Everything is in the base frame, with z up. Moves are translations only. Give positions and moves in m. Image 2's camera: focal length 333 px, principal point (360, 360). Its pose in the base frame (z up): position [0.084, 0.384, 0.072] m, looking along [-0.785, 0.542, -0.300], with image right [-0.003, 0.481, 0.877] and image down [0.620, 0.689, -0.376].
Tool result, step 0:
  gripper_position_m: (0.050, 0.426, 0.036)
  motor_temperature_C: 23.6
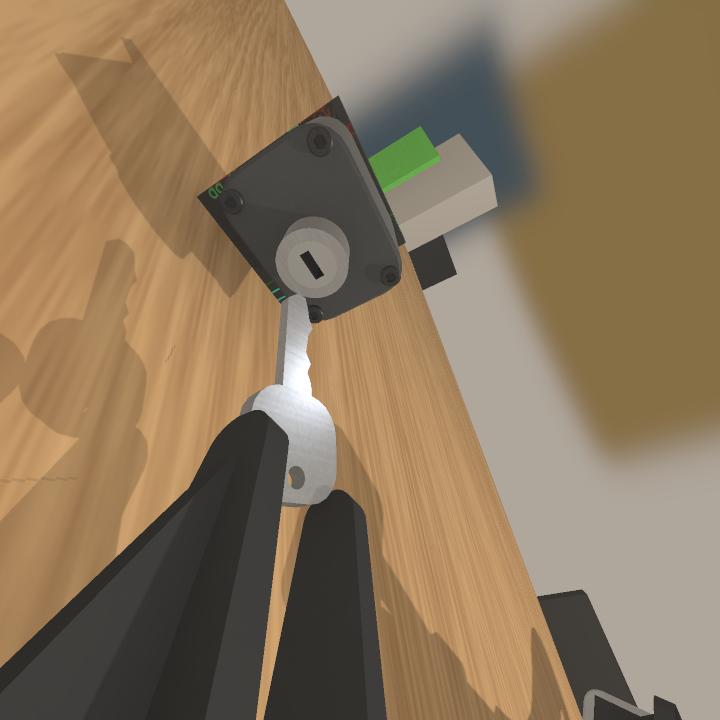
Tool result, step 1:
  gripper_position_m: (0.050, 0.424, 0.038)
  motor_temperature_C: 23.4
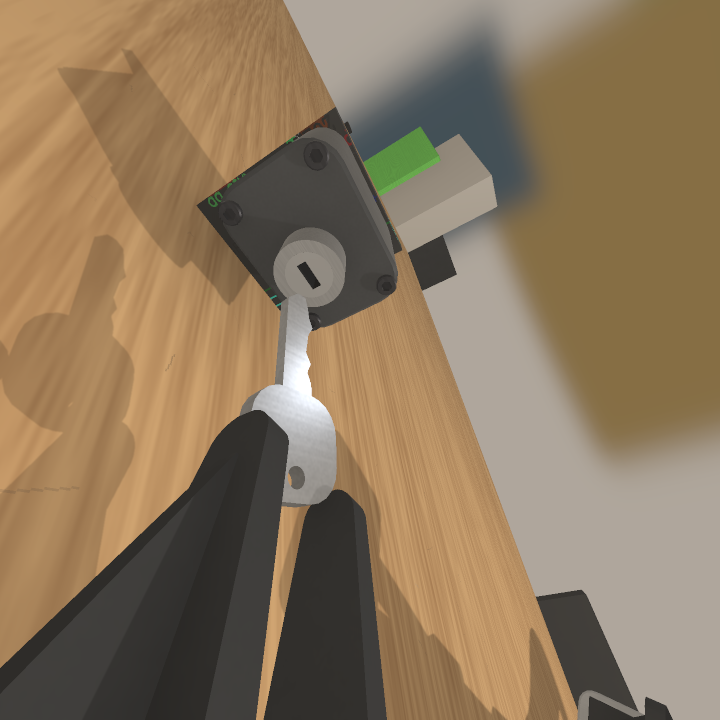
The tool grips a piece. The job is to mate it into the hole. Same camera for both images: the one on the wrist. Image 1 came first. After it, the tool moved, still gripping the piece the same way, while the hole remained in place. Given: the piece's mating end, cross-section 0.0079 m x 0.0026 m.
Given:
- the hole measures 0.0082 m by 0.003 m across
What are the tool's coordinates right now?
(0.050, 0.424, 0.038)
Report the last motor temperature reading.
23.4 C
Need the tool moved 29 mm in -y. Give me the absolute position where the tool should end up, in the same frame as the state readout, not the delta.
(0.050, 0.395, 0.038)
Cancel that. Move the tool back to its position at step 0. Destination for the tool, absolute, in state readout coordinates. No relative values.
(0.050, 0.426, 0.036)
